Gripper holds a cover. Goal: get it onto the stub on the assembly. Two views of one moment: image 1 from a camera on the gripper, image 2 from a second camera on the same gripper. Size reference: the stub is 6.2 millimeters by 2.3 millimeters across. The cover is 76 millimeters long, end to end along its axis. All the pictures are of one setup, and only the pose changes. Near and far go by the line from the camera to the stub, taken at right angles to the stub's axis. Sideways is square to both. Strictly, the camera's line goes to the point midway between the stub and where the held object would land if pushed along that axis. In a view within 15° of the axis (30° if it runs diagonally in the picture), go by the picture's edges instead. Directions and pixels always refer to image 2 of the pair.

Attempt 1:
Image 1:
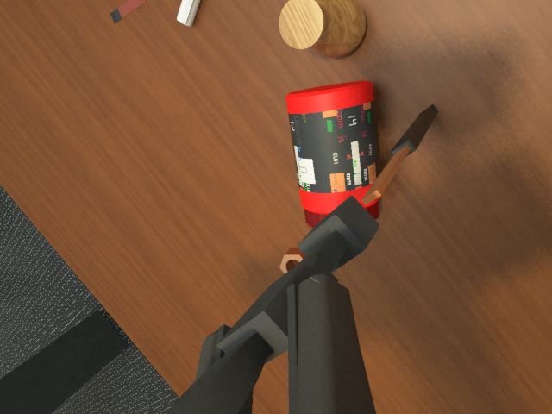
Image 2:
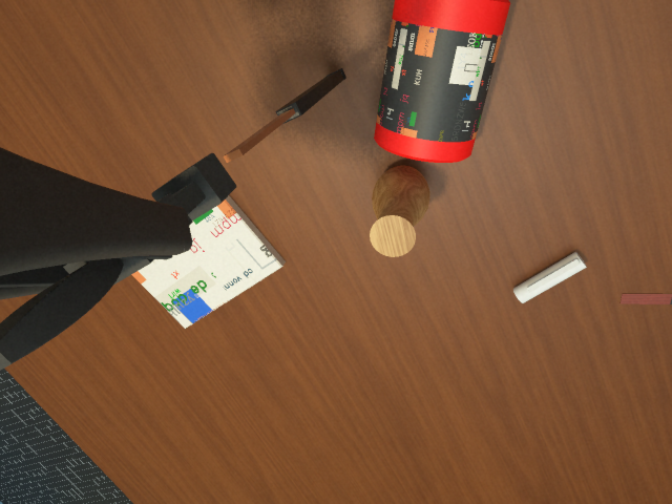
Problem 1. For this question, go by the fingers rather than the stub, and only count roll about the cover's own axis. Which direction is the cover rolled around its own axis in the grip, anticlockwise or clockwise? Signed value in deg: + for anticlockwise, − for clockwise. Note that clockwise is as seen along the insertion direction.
6
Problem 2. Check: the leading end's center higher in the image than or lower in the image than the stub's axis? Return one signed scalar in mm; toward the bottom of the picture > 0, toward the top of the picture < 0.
1
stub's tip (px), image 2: (232, 155)
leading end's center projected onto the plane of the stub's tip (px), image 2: (236, 157)
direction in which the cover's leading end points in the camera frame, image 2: [0.12, -0.47, 0.88]

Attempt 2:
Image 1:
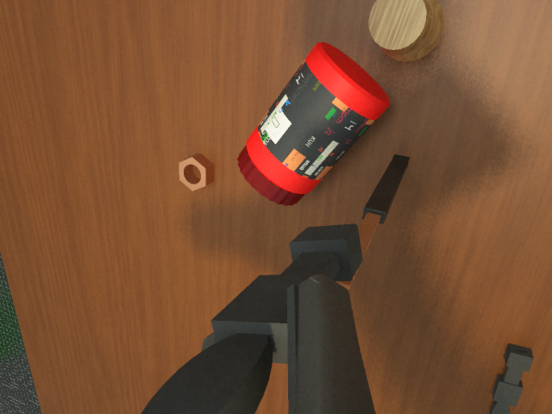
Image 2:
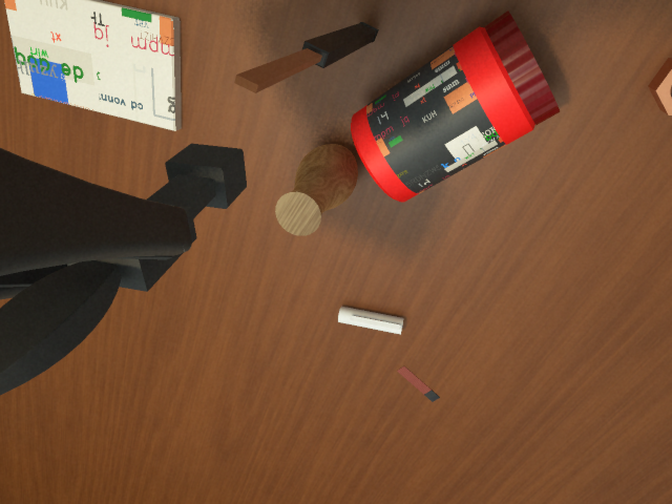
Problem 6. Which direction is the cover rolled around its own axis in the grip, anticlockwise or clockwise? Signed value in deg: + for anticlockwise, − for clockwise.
-27
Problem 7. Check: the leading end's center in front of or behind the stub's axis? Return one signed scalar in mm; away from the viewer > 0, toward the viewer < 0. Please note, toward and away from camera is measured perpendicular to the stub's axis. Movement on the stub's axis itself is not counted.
14
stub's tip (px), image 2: (246, 84)
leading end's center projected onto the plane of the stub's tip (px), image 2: (235, 153)
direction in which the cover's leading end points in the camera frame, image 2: [0.23, -0.56, 0.80]

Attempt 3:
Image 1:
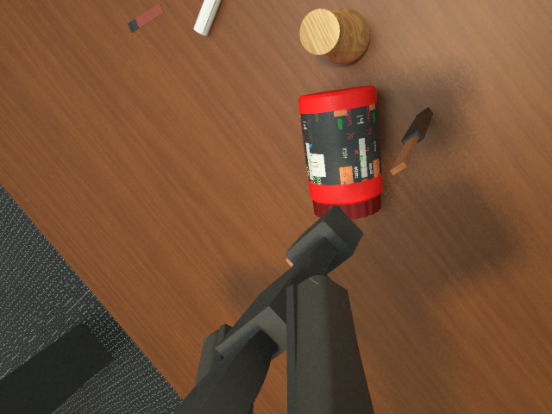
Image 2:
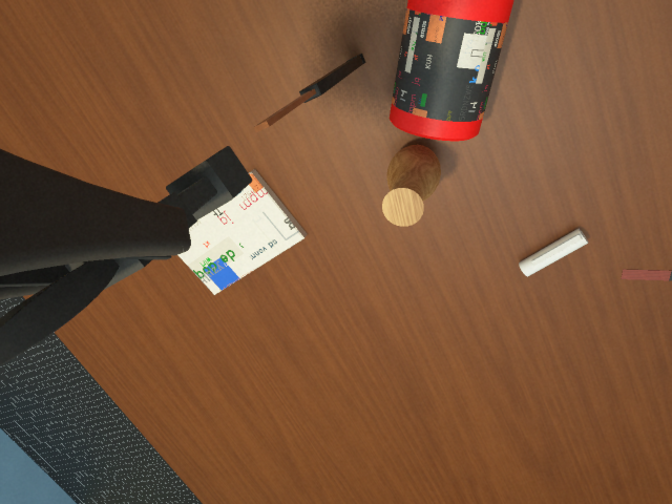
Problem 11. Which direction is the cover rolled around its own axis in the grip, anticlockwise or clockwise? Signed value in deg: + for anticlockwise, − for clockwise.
7
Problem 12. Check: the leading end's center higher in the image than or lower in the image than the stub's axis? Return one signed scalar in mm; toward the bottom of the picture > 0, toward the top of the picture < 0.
-2
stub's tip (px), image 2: (261, 126)
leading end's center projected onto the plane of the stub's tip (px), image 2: (291, 122)
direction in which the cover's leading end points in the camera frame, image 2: [0.23, -0.50, 0.83]

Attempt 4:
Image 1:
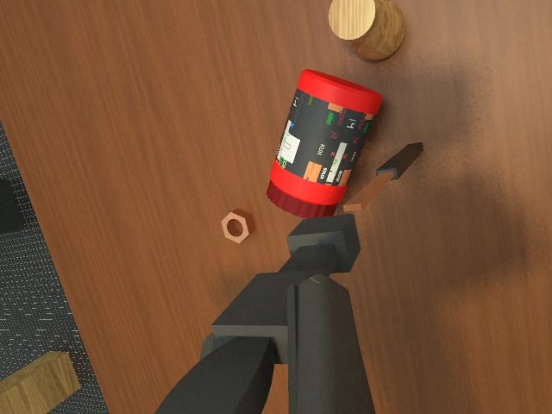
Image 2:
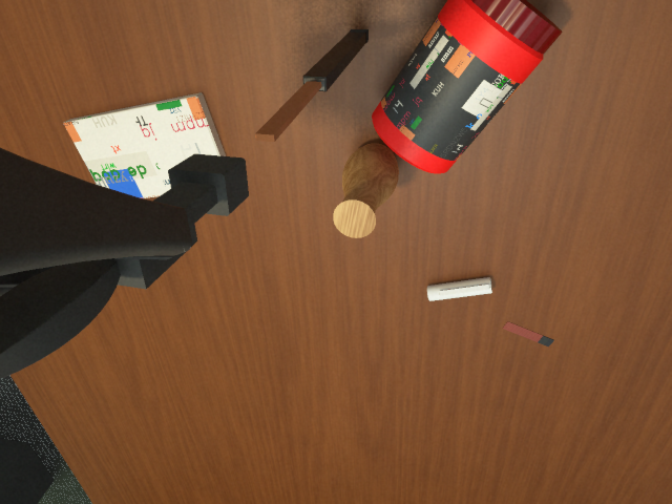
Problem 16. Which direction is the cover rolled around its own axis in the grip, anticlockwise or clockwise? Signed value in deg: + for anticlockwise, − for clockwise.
-26
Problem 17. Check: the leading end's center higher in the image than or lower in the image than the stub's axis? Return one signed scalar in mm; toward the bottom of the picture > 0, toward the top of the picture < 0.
0
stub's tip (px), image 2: (264, 137)
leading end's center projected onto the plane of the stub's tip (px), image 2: (259, 136)
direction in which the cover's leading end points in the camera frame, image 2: [0.23, -0.50, 0.83]

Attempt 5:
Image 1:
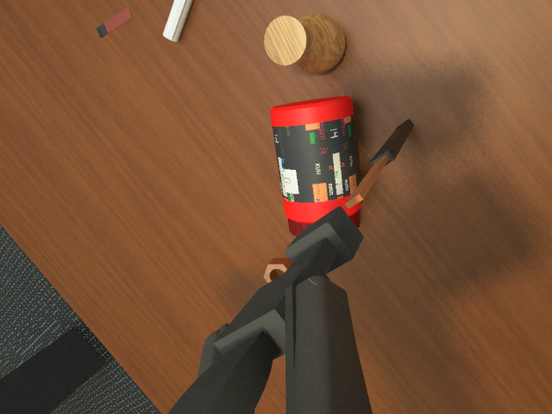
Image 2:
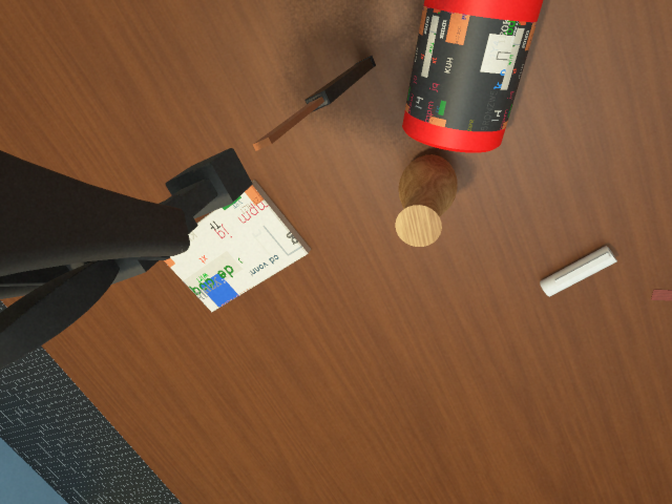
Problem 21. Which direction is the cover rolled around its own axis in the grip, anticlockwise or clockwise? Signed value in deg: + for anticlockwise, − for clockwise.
0
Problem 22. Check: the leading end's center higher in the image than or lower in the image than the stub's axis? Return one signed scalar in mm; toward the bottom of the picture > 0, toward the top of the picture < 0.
0
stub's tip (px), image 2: (262, 144)
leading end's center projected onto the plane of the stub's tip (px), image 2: (262, 144)
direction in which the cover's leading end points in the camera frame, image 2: [0.23, -0.50, 0.83]
